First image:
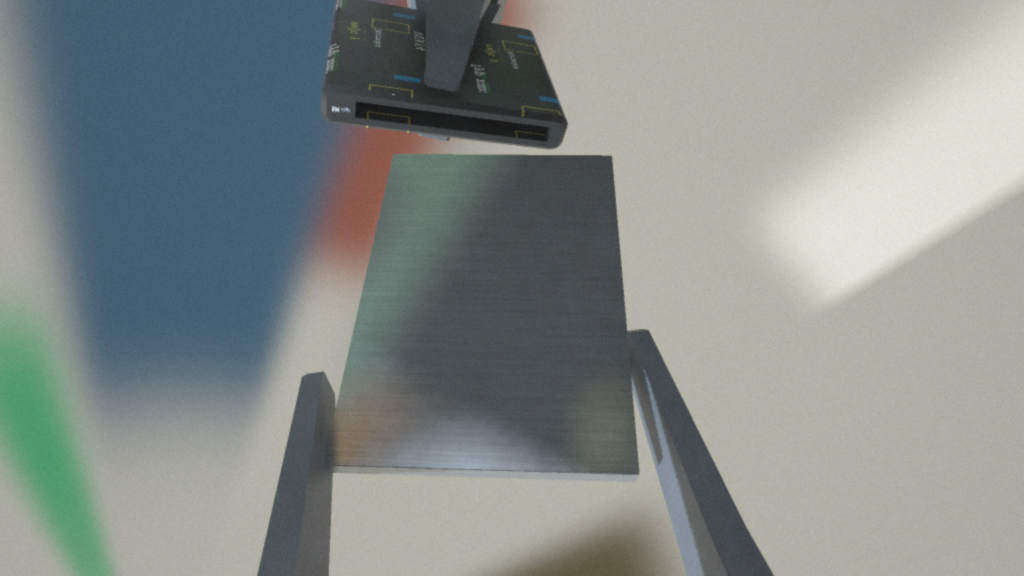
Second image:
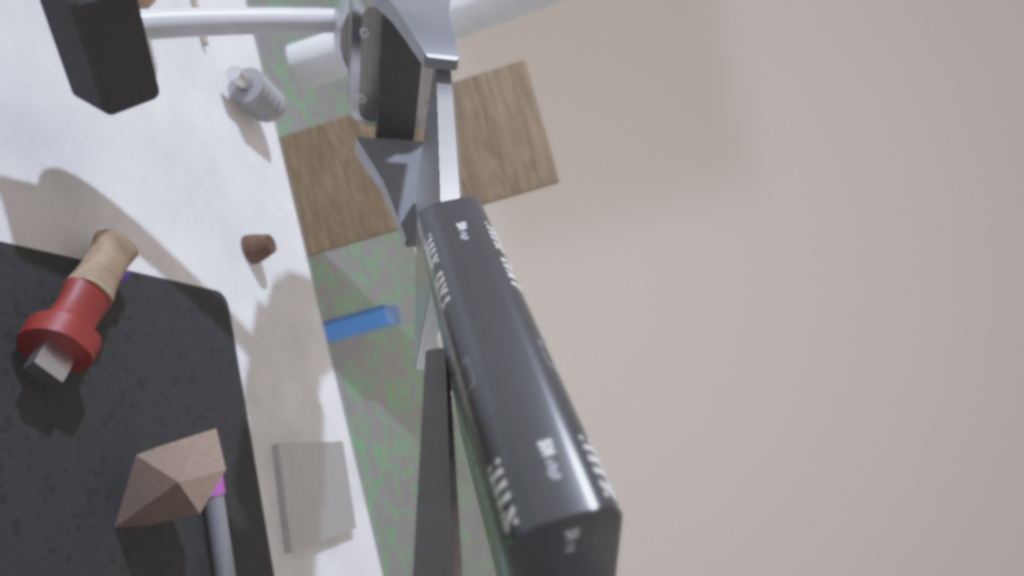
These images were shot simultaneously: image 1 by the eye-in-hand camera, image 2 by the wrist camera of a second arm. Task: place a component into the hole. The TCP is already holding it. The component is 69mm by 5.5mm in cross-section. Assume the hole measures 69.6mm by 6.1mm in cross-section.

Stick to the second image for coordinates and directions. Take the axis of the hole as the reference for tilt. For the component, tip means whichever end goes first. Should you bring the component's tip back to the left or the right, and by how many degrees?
The right, 11°
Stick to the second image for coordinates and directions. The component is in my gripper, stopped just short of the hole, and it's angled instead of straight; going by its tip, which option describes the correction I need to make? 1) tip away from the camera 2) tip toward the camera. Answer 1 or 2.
2
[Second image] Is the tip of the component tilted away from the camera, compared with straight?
Yes
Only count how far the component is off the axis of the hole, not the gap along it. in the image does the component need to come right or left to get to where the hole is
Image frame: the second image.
right
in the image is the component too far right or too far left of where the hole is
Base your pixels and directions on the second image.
too far left
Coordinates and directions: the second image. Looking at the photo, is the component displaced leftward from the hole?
Yes
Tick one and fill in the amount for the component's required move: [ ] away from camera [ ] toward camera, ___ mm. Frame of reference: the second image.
Toward camera, 10.8 mm
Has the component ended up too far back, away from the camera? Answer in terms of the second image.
Yes
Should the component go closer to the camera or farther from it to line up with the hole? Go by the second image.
Closer
